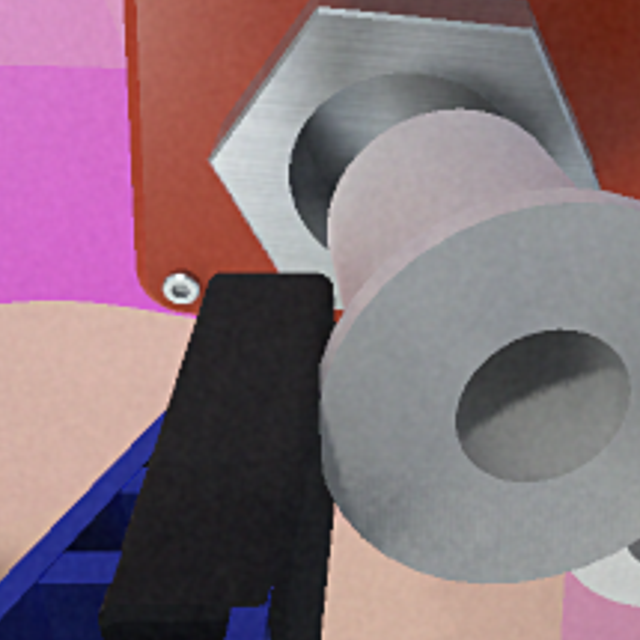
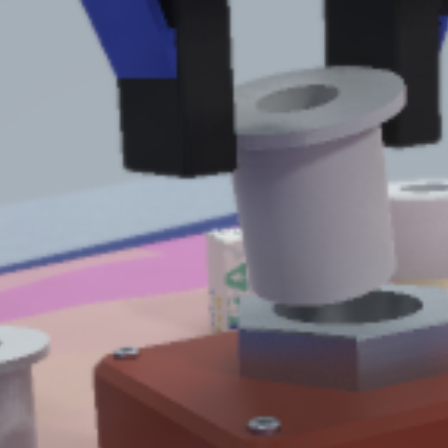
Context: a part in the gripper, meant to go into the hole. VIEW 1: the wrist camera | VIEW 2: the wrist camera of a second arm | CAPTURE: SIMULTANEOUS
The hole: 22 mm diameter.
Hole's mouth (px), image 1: [407, 181]
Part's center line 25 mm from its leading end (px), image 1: [536, 393]

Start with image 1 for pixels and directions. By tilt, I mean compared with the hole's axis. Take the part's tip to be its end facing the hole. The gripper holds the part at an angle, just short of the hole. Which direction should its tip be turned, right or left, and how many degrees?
Right, 12 degrees

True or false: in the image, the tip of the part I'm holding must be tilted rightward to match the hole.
True
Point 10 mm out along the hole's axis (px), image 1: [405, 242]
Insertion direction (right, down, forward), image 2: [0.07, 0.97, 0.23]

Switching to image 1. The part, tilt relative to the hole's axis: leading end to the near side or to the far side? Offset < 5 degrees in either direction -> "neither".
Far side

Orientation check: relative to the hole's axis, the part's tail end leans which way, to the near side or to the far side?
Near side
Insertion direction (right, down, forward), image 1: [0.00, -0.49, 0.87]
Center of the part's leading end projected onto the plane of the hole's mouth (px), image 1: [446, 190]
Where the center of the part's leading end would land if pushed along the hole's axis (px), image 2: [323, 309]
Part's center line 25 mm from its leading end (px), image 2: [298, 109]
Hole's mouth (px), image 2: [347, 305]
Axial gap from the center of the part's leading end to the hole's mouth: 5.5 mm
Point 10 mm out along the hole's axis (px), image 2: [345, 239]
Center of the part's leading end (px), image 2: [322, 272]
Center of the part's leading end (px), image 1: [447, 223]

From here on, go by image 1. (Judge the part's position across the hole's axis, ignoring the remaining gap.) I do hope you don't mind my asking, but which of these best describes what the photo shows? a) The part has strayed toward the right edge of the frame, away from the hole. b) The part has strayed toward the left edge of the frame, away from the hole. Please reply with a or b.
a
